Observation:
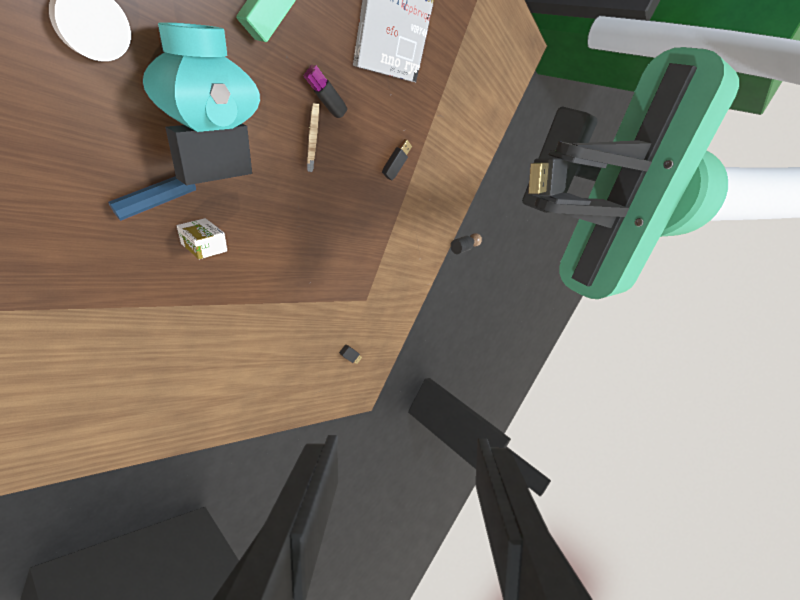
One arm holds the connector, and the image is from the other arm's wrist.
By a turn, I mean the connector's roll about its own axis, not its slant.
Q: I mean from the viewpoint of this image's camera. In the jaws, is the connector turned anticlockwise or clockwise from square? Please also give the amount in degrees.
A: anticlockwise, 17°
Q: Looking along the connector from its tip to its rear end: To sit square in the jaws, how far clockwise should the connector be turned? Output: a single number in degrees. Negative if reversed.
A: 17
